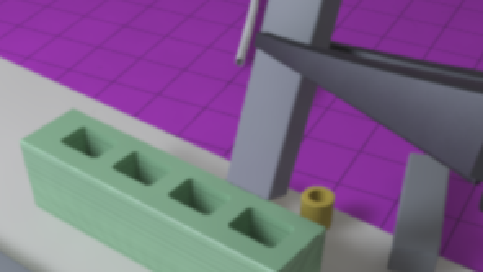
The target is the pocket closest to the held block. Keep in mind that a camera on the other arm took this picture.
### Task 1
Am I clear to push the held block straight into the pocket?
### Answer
Not yet. Tilt the held block's tail end 12° to the left and 18° nearer to the camera, pivoting on its lower end. Move the held block 2.6 mm to the right. Then push it straight in.
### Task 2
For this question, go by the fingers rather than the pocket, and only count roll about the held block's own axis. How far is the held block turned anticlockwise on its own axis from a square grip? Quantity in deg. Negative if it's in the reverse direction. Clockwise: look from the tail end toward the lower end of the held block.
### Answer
0
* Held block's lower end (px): (255, 189)
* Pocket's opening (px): (260, 226)
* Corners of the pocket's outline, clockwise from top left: (225, 225), (249, 205), (296, 227), (272, 249)
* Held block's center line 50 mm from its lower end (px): (291, 53)
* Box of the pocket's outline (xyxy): [225, 205, 296, 249]
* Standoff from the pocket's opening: 18.4 mm
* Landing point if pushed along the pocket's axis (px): (254, 226)
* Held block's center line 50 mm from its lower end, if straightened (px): (260, 65)
